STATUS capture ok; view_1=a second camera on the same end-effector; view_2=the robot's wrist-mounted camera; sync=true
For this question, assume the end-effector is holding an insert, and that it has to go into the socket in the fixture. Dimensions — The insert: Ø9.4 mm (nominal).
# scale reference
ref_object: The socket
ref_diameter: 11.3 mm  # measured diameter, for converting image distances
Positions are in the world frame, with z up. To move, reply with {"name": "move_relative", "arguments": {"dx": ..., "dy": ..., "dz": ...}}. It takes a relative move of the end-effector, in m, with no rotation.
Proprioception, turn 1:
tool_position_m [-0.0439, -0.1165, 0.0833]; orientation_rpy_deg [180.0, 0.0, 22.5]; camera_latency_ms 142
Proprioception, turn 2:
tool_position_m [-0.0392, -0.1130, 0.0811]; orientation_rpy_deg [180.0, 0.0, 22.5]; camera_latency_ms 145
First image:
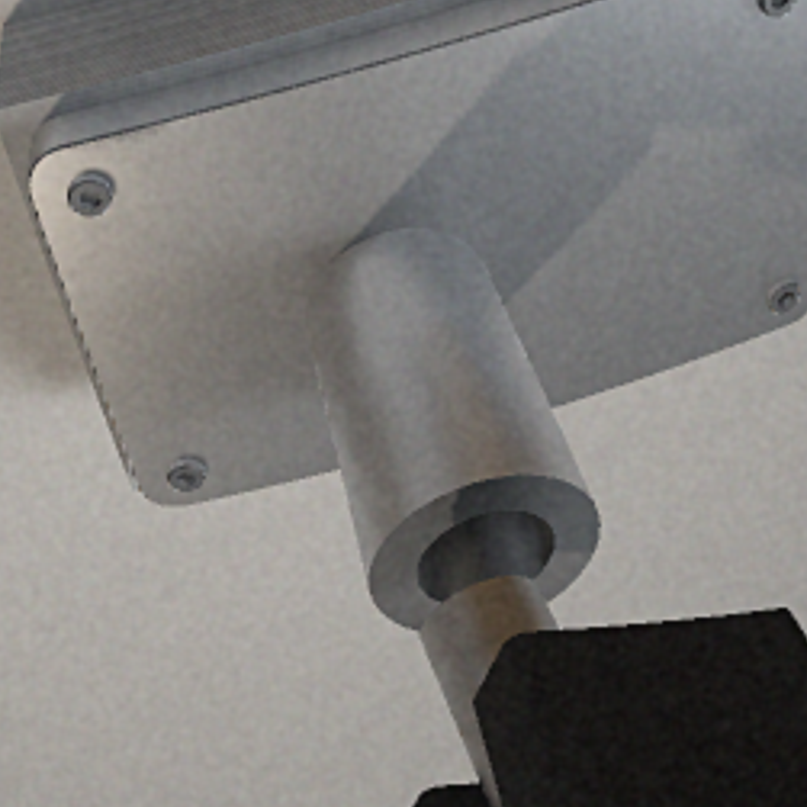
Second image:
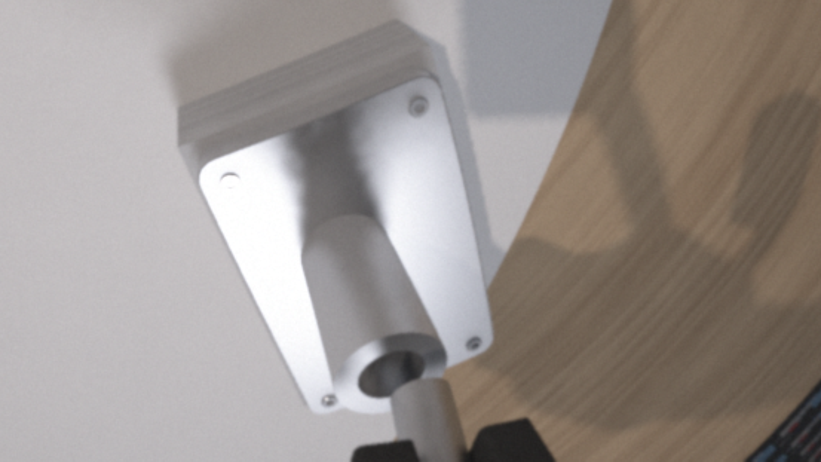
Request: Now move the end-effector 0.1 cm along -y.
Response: {"name": "move_relative", "arguments": {"dx": 0.0000, "dy": -0.0010, "dz": 0.0000}}
